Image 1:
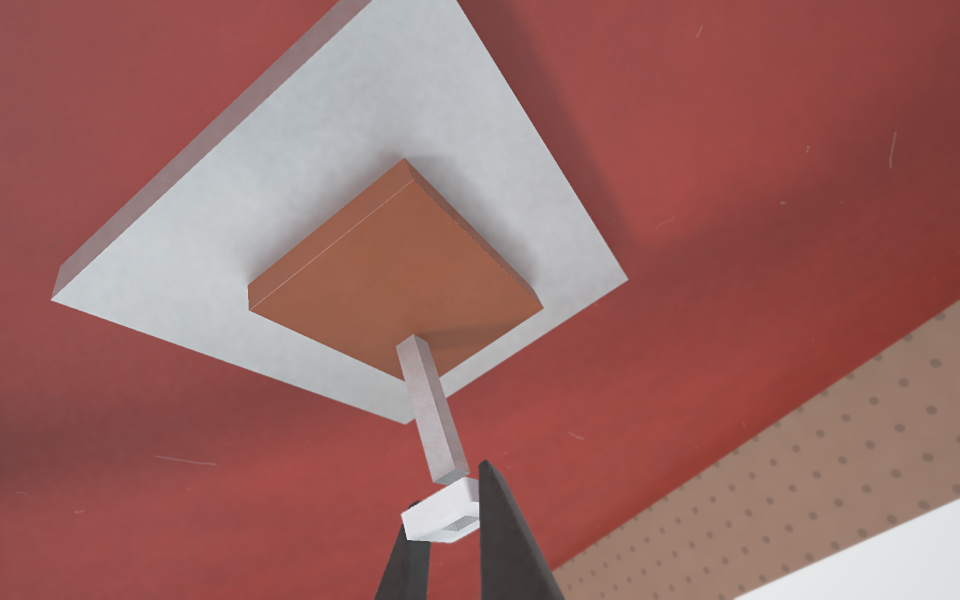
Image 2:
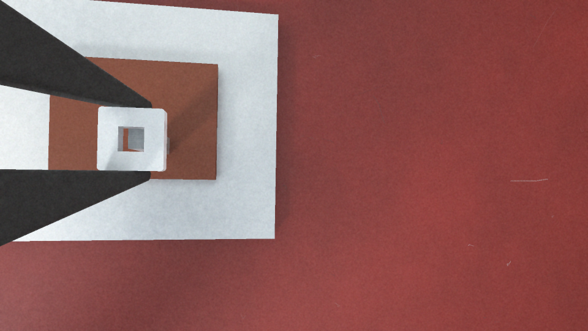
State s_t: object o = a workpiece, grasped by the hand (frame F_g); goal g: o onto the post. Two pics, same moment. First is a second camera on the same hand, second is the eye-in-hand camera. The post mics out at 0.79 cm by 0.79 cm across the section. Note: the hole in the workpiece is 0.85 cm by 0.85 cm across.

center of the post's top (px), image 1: [452, 477]
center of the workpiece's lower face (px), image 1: [454, 499]
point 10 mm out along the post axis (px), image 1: [462, 512]
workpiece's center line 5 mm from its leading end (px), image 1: [459, 517]
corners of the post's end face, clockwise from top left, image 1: [433, 482], [455, 468], [470, 472], [448, 485]
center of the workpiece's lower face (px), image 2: [135, 140]
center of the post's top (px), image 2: [139, 138]
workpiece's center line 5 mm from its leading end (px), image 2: [132, 139]
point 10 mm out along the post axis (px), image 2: [132, 135]
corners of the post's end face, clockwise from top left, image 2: [128, 127], [150, 127], [150, 148], [127, 148]
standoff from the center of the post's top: 5.7 mm
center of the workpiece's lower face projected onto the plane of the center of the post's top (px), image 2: [139, 141]
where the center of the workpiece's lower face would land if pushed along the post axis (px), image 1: [448, 479]
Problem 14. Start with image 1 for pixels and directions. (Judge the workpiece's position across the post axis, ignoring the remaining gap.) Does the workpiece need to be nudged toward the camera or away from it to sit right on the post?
Toward it
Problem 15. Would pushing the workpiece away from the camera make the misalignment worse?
Yes
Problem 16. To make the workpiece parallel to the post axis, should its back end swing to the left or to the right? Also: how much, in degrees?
0°
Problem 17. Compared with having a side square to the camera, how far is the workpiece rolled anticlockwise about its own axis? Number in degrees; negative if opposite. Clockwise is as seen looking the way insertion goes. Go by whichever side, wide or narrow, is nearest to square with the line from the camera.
29
